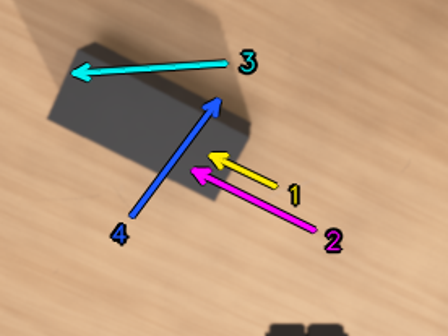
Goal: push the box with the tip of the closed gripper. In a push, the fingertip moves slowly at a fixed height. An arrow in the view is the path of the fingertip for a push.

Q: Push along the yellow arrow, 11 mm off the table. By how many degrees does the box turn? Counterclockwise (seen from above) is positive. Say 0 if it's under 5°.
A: 0
